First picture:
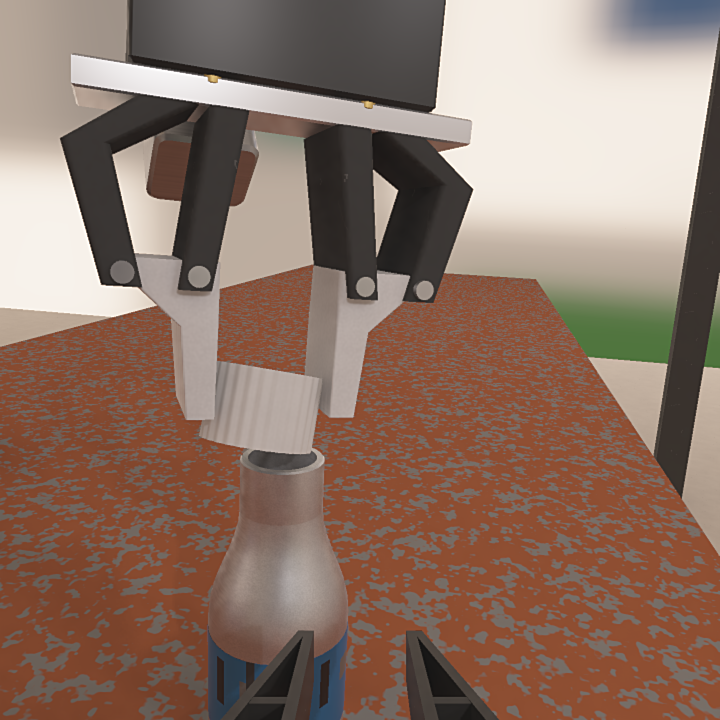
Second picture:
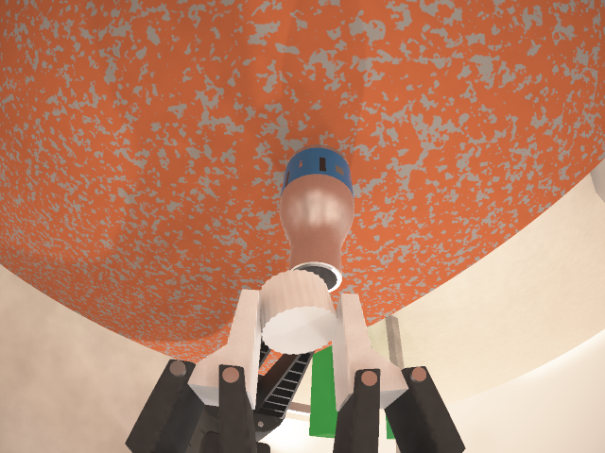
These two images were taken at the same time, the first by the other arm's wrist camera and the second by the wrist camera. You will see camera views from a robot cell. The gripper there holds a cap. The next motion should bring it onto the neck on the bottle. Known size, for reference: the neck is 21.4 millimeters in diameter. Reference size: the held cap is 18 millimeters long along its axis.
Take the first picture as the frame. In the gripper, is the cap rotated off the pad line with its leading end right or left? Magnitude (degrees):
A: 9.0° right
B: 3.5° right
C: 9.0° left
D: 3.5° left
C
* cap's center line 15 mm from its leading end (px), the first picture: [266, 382]
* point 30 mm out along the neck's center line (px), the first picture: [285, 341]
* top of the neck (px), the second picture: [314, 280]
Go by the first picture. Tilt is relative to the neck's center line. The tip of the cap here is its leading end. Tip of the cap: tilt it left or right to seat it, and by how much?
Right by 8.8°
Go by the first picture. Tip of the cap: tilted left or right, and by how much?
Left by 8.8°
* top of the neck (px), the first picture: [282, 456]
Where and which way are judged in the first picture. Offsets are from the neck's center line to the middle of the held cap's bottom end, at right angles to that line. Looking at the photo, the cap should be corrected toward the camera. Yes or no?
No
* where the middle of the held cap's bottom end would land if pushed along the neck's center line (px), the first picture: [255, 465]
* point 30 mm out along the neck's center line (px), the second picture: [312, 351]
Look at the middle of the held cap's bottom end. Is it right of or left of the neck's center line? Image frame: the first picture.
left
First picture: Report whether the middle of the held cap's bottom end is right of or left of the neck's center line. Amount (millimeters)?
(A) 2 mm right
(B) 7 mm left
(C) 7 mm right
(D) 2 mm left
B
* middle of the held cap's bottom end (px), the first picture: [255, 443]
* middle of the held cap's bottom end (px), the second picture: [293, 296]
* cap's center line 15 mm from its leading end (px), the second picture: [299, 325]
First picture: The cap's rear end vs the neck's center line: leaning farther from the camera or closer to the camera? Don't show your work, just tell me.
farther
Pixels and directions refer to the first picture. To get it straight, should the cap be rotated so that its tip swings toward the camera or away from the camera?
Away from the camera
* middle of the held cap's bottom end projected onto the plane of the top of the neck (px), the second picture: [294, 284]
